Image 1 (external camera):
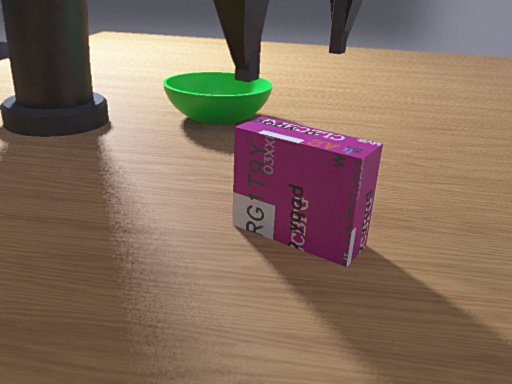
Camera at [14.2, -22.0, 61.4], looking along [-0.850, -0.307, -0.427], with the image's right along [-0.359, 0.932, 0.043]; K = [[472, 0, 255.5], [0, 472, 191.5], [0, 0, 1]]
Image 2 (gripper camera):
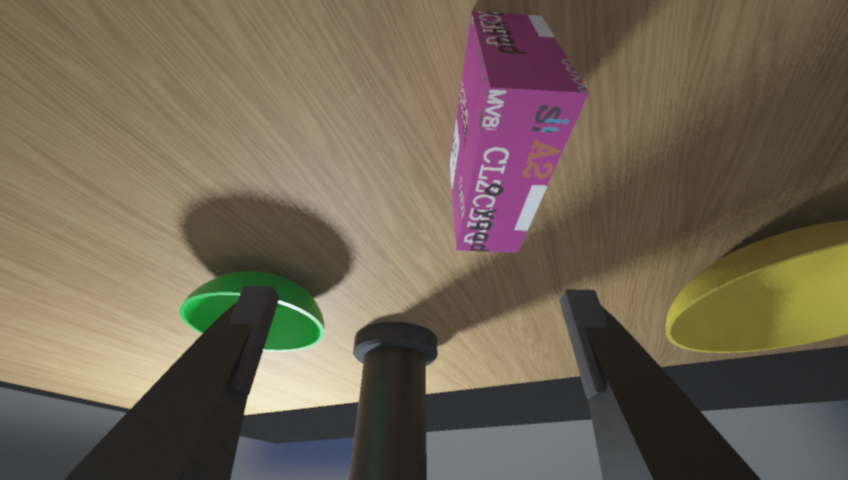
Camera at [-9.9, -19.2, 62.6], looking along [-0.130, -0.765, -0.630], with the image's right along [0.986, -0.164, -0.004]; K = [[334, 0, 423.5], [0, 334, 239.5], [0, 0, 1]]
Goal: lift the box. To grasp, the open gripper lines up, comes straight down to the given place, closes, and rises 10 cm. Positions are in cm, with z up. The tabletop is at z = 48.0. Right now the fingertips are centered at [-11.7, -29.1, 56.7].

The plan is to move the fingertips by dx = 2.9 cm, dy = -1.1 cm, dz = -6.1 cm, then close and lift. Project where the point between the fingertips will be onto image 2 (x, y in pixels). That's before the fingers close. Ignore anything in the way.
[486, 186]

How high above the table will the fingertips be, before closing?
2.6 cm

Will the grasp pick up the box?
Yes.

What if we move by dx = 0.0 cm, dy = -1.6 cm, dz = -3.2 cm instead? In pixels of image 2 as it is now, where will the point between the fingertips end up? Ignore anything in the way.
[427, 247]
